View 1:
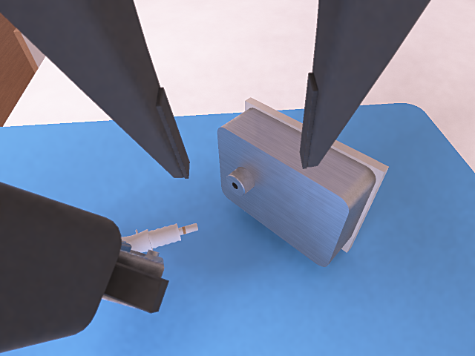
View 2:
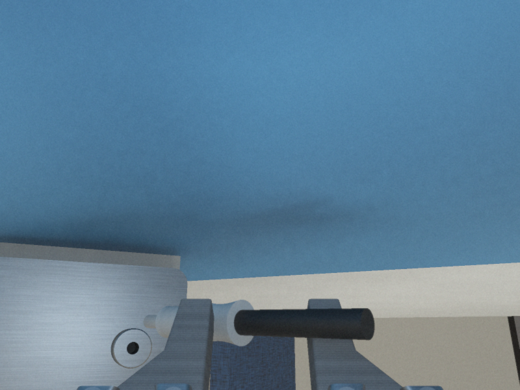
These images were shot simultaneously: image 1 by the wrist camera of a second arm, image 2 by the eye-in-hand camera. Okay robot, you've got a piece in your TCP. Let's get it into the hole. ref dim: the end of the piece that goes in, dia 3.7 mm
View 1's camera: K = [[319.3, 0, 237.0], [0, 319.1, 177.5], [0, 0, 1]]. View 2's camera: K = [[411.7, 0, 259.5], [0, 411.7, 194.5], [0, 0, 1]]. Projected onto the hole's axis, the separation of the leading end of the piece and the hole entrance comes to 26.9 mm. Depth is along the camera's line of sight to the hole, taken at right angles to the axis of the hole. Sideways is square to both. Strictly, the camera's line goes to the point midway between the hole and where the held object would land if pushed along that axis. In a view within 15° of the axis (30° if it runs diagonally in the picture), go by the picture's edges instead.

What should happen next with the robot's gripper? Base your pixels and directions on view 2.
Swing the piece's rear end 26.9 deg left, pivoting on its tip. Move the piece 8.2 mm toward the bottom of the picture. Then slide it straight in.

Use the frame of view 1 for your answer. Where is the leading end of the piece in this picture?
[197, 226]

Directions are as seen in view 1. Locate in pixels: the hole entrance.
[235, 185]

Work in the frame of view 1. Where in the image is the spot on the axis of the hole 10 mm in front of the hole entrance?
[221, 196]

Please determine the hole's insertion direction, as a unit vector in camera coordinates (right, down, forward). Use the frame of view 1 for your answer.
[0.69, -0.54, 0.49]

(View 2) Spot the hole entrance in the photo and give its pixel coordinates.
[132, 348]

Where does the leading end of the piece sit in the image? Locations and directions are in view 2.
[148, 321]

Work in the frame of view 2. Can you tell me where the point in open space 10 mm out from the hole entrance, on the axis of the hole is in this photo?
[136, 349]

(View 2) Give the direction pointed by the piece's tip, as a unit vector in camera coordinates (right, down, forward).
[-0.77, 0.18, 0.61]

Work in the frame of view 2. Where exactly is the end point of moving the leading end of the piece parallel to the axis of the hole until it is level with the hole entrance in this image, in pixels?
[136, 323]

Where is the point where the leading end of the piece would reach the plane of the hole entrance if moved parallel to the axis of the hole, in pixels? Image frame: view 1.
[234, 195]

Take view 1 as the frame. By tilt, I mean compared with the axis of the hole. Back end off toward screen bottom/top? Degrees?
Toward screen top, 23.4°

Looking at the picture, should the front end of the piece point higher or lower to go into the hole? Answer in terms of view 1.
higher
